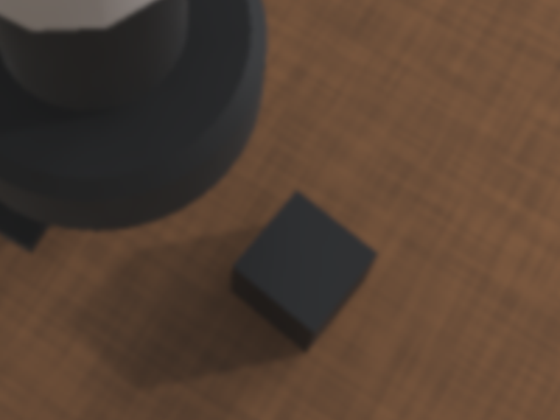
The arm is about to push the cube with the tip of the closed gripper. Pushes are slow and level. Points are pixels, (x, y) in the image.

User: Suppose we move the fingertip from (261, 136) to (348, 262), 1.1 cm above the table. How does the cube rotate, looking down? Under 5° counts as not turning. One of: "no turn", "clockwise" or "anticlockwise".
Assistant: clockwise

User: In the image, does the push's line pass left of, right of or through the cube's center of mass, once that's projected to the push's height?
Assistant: Right of it

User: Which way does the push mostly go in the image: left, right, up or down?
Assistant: down
